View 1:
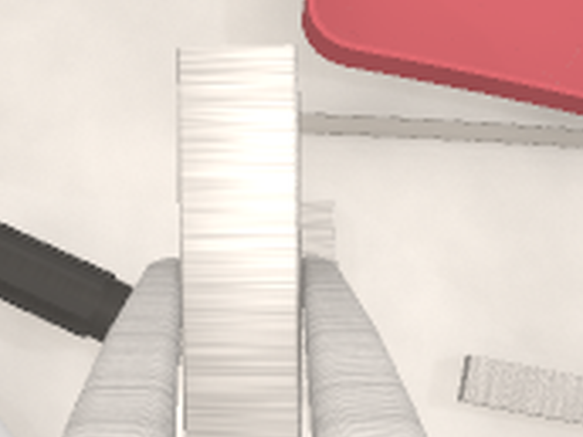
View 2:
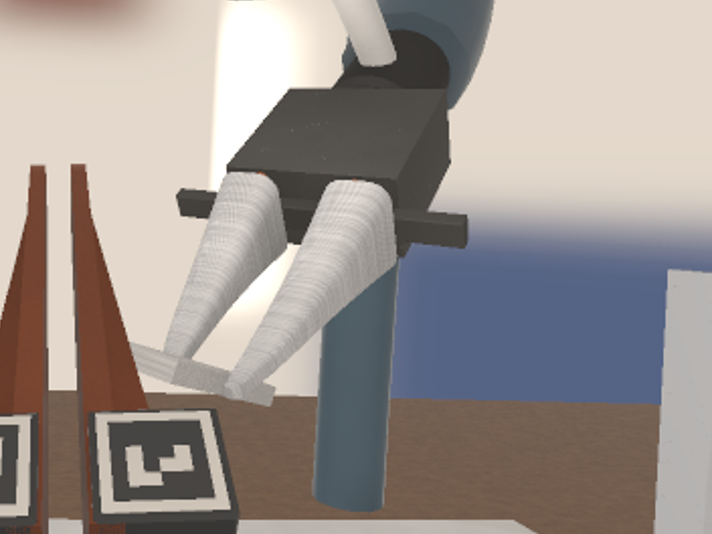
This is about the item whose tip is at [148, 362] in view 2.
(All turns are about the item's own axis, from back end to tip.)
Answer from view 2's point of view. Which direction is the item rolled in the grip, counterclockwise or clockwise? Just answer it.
clockwise

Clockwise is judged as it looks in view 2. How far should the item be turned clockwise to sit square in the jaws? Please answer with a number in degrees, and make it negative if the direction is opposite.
-6
